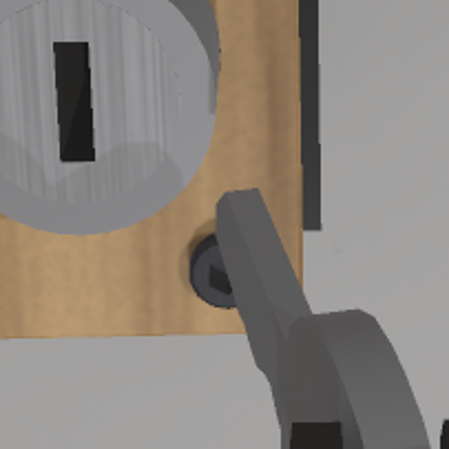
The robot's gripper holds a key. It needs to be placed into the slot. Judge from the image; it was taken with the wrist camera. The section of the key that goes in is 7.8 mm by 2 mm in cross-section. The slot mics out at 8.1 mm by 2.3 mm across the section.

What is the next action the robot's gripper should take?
Tilt the key's tail end 15 deg left and 10 deg closer to the camera, pivoting on its leading end. Shift the key 11 mm left and 4 mm closer to the camera. Then guide it straight in.

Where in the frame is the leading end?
(231, 218)

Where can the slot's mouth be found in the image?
(74, 102)

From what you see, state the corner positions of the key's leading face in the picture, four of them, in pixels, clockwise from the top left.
(215, 204), (247, 200), (247, 232), (215, 236)

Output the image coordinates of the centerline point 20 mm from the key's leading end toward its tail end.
(309, 411)

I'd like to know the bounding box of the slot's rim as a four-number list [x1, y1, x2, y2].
[53, 41, 95, 162]

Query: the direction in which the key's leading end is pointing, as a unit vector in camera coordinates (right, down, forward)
[-0.22, -0.54, 0.82]

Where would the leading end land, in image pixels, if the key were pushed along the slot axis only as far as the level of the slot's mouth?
(233, 183)
